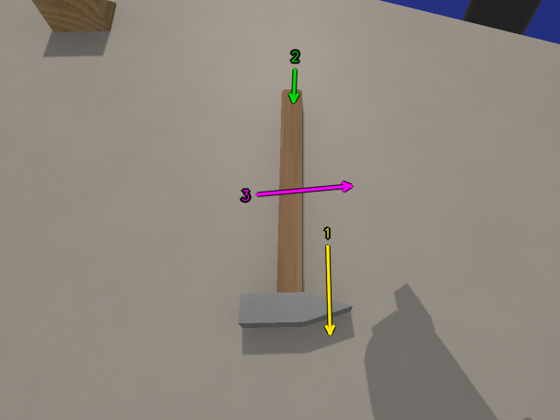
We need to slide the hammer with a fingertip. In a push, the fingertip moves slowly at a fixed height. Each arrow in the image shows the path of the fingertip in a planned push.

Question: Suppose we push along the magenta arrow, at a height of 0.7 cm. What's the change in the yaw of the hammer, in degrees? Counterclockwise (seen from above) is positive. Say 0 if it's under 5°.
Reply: -39
